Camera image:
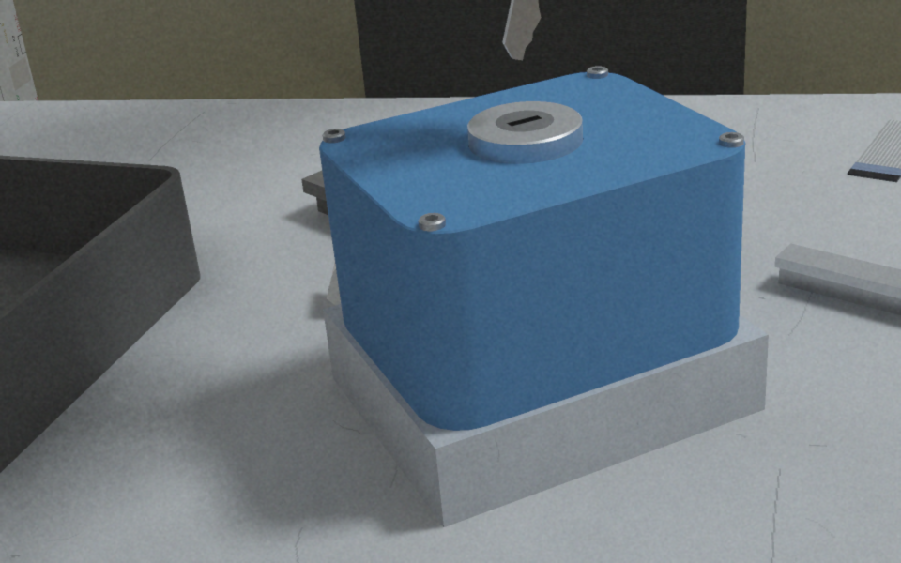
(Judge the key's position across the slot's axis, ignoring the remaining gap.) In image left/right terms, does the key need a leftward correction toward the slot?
No
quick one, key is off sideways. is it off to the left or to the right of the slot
to the left
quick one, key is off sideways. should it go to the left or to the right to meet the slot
to the right
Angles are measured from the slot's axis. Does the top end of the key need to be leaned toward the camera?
Yes
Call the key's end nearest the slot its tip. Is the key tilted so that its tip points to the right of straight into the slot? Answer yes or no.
no
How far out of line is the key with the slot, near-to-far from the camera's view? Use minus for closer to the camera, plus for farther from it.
+1.4 mm
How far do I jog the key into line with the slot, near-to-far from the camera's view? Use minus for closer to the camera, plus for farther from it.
-1.4 mm
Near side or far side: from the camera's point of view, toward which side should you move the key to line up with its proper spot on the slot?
Near side
